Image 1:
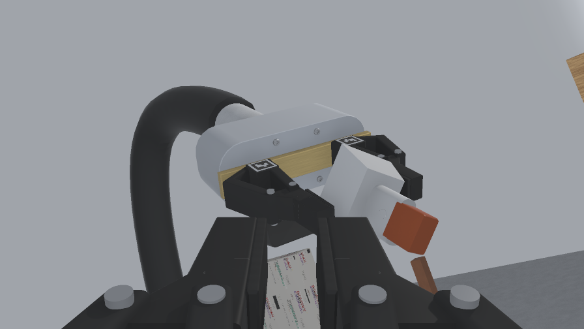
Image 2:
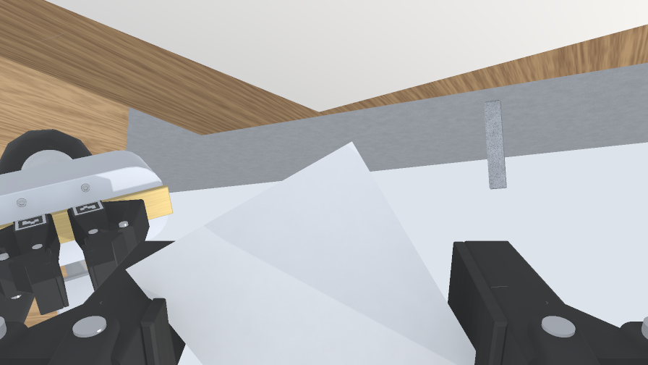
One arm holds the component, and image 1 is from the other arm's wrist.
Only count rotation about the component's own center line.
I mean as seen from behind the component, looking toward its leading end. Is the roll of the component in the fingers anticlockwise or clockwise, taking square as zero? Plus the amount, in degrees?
31° anticlockwise

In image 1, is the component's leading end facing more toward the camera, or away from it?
toward
